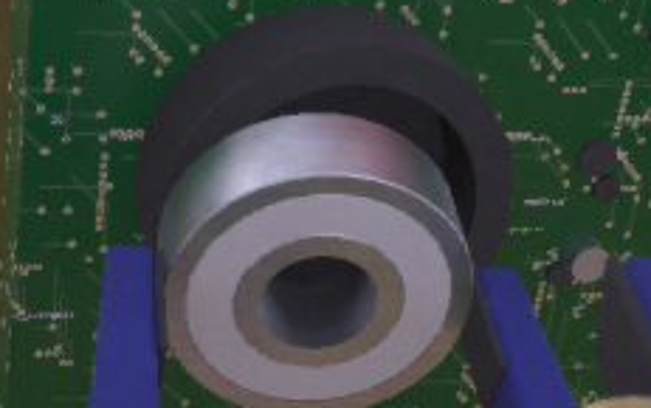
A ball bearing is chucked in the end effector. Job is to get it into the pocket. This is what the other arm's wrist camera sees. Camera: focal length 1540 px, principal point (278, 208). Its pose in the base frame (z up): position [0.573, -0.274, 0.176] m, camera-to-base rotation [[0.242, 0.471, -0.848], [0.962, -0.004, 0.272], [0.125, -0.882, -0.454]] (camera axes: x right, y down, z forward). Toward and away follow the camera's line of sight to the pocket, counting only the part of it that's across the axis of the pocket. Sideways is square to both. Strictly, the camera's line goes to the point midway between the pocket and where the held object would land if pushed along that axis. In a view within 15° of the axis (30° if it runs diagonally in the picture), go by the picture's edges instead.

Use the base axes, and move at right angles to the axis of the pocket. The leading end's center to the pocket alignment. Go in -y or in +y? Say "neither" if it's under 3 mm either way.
+y

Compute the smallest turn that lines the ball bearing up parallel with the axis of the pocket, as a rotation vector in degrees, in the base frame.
[0, -8, 8]

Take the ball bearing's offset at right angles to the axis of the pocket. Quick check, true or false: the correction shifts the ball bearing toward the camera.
False

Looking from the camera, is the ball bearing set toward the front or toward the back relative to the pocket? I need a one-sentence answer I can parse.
It is set toward the front.

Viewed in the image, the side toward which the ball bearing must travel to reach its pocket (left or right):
Right

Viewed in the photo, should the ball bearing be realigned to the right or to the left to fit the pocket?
Right

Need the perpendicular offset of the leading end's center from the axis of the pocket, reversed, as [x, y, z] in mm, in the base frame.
[-0.1, 6.6, 0.4]

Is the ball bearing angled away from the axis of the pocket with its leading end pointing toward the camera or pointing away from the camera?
Toward

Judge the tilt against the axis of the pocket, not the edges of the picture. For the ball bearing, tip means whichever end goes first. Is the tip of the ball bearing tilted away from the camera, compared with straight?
No
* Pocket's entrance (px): (338, 219)
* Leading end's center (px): (307, 239)
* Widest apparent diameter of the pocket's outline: 293 px
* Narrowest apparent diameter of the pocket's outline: 242 px
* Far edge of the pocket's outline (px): (396, 319)
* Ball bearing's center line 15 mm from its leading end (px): (318, 302)
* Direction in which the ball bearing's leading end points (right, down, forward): [-0.09, -0.59, 0.80]
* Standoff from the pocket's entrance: 5.4 mm
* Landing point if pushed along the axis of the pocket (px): (297, 222)
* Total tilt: 11.8°
